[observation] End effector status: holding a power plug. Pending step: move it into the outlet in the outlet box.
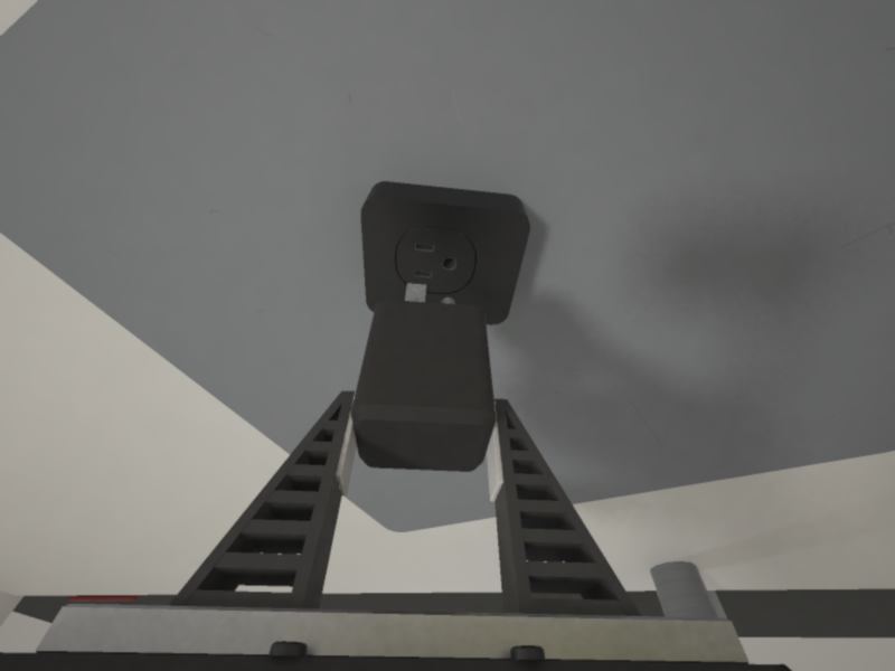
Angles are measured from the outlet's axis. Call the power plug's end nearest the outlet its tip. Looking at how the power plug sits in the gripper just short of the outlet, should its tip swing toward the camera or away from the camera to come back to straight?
Its tip should swing 4° away from the camera.
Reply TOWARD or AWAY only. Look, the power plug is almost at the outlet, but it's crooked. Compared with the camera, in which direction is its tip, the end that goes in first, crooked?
TOWARD
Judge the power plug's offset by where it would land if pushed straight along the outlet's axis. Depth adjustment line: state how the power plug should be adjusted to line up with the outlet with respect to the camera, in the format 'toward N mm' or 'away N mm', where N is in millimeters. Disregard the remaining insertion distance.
away 3.3 mm
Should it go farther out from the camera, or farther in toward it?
Farther out from the camera, 3.3 mm.
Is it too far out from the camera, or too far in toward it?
Too far in toward the camera, 3.3 mm.
